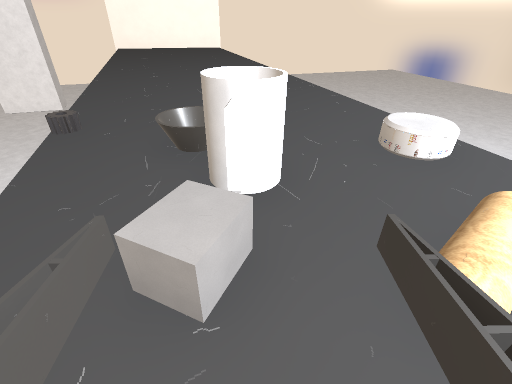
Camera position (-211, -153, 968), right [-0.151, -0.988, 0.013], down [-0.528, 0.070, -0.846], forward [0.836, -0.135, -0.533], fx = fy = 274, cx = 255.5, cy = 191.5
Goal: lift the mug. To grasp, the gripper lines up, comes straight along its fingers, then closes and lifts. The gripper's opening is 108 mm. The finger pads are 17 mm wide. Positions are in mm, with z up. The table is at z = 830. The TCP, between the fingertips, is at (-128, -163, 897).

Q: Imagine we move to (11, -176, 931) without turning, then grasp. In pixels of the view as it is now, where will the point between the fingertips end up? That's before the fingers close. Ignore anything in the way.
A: (241, 77)

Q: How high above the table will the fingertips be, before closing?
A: 101 mm

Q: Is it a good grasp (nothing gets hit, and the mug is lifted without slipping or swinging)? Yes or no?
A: No
